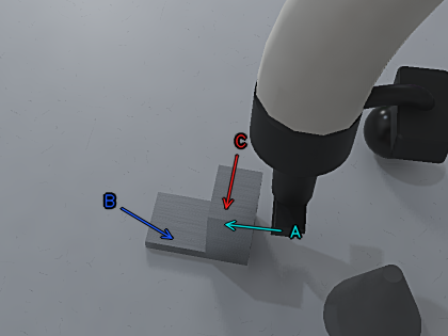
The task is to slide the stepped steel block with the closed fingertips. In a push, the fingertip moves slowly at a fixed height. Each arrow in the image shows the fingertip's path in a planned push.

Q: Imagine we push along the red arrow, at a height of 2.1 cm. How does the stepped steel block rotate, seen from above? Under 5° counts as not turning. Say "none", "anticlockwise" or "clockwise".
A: none
